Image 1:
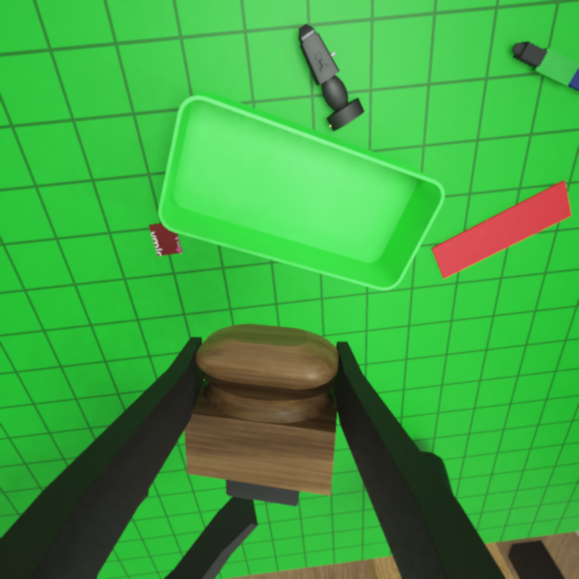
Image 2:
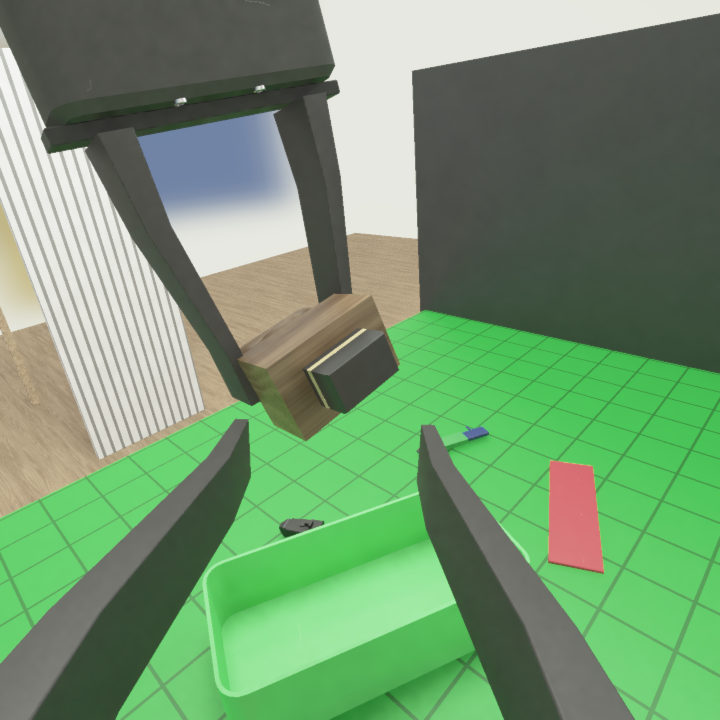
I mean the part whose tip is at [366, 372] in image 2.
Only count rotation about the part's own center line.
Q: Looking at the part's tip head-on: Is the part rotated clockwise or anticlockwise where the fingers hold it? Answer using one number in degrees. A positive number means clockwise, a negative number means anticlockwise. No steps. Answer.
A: -9

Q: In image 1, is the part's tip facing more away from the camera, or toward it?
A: away

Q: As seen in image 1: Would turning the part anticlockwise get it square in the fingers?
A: yes

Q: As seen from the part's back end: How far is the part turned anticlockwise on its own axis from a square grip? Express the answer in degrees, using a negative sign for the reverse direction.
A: -9
